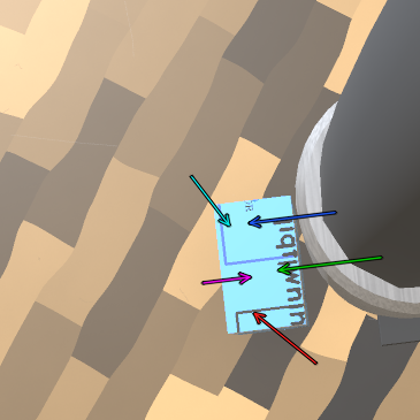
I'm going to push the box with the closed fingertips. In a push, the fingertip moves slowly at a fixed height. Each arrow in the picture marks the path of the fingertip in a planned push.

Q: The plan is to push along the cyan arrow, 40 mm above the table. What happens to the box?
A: It slides along with almost no turn.
